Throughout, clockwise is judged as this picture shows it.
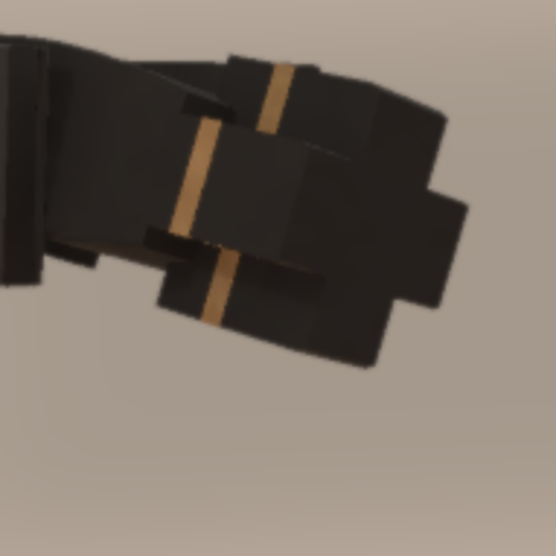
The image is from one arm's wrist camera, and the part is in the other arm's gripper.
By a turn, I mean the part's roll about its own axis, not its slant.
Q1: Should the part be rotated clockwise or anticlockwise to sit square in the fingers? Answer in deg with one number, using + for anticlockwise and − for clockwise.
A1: 13
